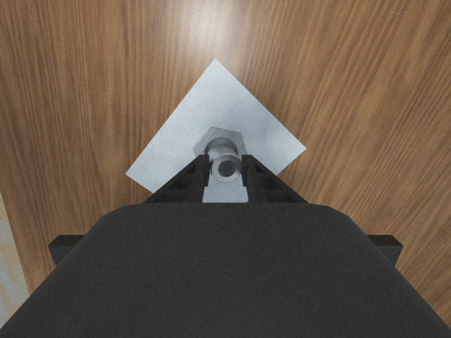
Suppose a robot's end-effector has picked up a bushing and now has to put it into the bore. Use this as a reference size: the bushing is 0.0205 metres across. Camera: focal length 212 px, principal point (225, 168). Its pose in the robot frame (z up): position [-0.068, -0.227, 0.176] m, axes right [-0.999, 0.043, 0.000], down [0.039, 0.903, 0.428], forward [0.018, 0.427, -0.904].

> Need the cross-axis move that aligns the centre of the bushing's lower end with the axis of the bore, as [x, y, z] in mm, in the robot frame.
[0.0, -1.1, 0.0]
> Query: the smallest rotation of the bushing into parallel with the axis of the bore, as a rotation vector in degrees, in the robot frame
[-1, 11, 0]
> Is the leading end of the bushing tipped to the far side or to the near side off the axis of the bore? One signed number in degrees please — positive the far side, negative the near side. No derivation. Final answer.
2.4
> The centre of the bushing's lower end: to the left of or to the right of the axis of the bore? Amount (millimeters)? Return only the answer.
right, 0.1 mm
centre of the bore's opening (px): (221, 154)
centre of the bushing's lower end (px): (221, 157)
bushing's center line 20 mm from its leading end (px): (226, 168)
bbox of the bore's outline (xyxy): [204, 138, 237, 169]
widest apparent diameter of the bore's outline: 33 px
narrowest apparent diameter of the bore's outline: 30 px
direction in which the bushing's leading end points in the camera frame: [-0.19, -0.39, 0.90]
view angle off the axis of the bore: 21.4°
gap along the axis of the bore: 3.1 mm
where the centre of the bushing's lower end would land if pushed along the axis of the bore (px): (221, 155)
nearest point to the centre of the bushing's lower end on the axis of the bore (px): (221, 156)
